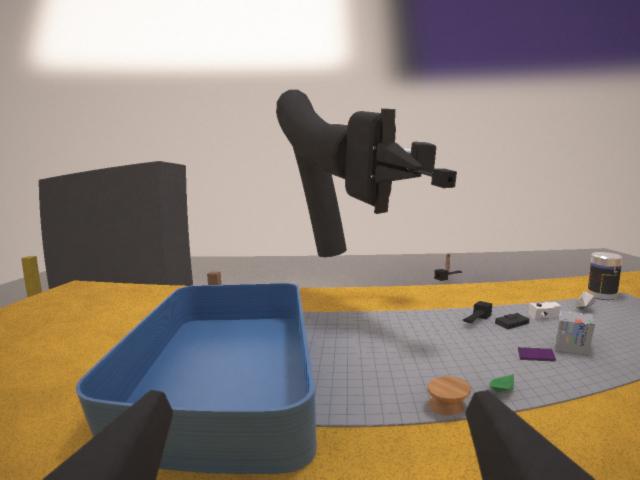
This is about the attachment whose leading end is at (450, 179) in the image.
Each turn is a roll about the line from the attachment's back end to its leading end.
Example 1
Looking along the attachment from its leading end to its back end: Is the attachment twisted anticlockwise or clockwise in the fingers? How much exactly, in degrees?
Clockwise, 2°
